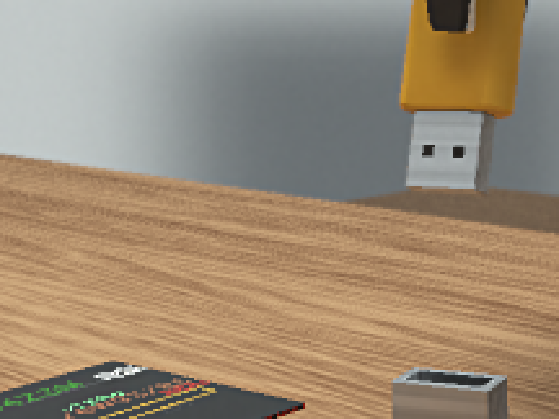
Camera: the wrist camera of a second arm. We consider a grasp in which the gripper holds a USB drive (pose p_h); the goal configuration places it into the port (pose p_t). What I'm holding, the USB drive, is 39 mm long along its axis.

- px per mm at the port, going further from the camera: 1.9
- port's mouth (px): (449, 379)
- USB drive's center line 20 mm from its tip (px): (461, 61)
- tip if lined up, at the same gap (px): (446, 191)
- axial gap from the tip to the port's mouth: 28 mm

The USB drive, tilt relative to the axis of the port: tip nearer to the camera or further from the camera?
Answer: nearer
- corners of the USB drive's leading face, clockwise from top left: (404, 187), (473, 191), (488, 195), (419, 192)
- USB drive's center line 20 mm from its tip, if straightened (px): (444, 58)
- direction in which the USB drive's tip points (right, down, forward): [-0.11, 0.95, -0.30]

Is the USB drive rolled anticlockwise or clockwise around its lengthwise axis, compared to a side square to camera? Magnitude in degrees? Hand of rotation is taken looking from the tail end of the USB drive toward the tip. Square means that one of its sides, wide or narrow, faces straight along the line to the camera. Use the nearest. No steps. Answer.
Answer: clockwise, 30°
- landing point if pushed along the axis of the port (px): (448, 378)

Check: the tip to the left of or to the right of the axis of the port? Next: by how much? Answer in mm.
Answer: 0 mm
